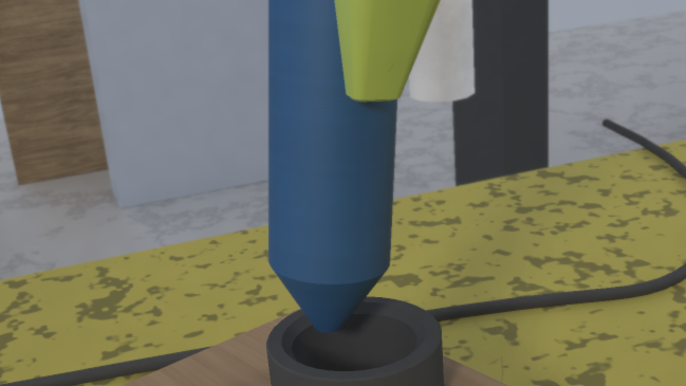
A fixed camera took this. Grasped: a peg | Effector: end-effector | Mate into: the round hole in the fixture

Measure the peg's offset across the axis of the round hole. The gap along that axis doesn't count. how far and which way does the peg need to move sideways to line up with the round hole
5 mm right
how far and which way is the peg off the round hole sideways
5 mm left
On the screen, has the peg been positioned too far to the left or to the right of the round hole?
It has been positioned too far to the left.
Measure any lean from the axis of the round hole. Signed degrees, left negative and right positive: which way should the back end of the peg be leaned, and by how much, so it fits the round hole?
-6°
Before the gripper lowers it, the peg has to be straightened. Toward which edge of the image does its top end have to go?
Left
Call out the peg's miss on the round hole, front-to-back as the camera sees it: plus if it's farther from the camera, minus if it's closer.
+4 mm
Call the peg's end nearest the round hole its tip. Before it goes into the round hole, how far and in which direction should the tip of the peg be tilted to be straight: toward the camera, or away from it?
2° away from the camera
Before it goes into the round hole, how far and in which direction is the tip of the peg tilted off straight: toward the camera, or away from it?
2° toward the camera
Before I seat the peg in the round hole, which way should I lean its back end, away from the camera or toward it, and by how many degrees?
Toward the camera, by 2 degrees.
